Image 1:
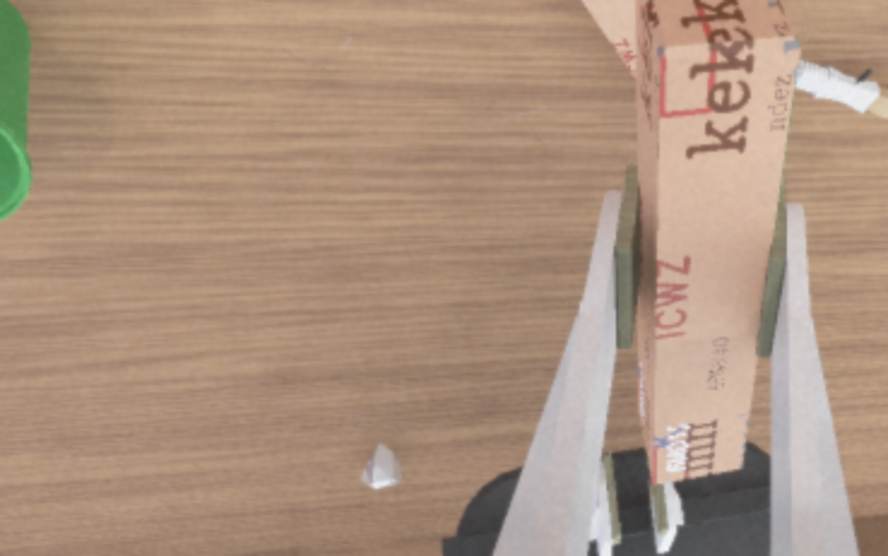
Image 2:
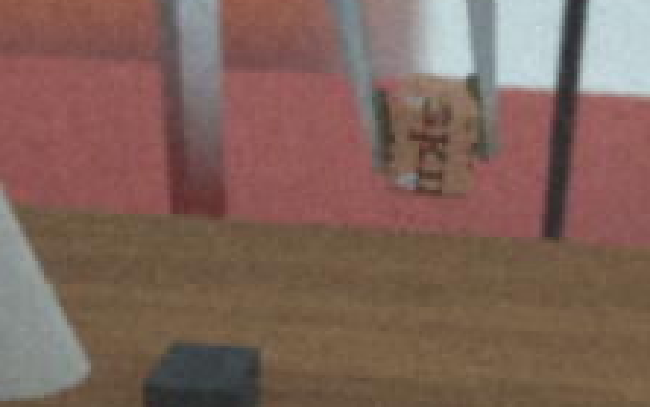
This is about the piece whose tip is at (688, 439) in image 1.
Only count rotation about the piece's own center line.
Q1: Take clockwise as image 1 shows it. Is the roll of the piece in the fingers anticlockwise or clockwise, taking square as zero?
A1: anticlockwise
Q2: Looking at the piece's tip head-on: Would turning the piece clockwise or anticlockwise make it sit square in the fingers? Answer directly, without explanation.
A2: anticlockwise
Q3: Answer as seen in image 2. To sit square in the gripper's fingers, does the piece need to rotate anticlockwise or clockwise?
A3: anticlockwise
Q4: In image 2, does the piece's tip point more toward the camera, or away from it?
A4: toward
